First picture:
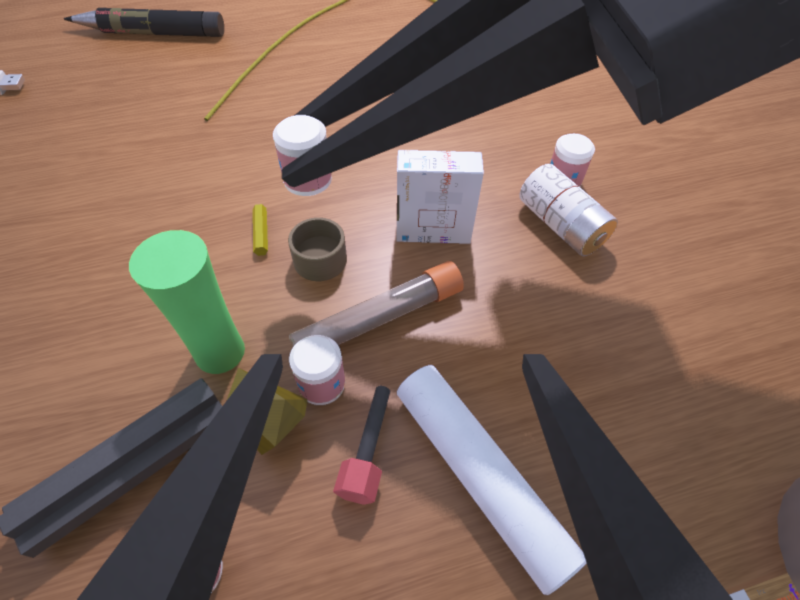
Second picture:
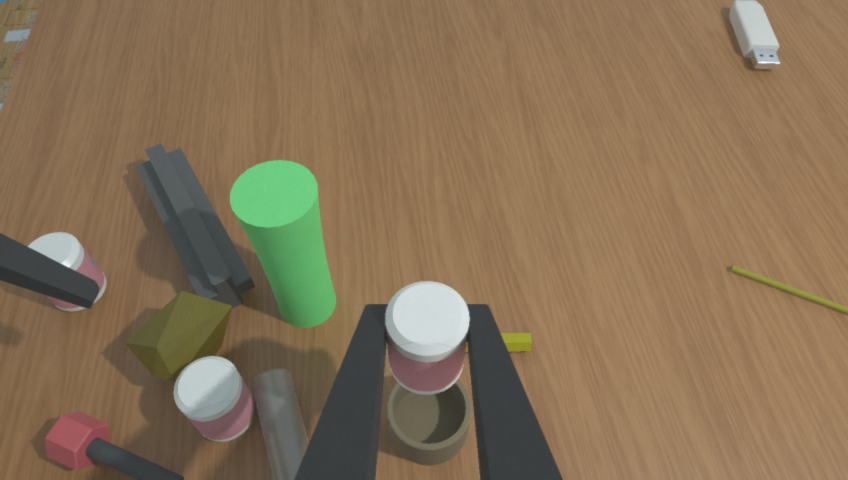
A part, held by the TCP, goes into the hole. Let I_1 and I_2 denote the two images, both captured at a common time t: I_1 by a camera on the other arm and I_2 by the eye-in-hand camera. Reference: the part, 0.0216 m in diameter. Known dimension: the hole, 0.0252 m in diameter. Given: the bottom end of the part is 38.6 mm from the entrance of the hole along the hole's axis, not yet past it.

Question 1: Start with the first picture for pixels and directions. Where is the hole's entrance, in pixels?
(316, 237)
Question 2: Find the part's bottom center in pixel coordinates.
(308, 182)
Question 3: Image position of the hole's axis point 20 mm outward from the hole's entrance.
(311, 210)
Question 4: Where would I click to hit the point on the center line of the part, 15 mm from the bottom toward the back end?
(303, 156)
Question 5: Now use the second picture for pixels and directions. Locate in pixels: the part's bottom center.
(426, 361)
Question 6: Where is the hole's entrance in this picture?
(429, 406)
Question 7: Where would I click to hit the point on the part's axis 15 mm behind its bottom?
(426, 338)
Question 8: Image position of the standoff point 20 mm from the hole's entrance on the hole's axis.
(429, 384)
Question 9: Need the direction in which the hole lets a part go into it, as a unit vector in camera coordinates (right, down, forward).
[0.00, 0.58, 0.82]
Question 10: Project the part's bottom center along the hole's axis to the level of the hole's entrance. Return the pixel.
(425, 409)
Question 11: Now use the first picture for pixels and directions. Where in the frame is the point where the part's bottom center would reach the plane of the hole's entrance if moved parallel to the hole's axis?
(318, 238)
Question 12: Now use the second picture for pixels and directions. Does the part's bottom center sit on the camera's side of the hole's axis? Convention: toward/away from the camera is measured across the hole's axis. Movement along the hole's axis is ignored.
yes
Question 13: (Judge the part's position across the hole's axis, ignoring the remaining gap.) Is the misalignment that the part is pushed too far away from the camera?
No
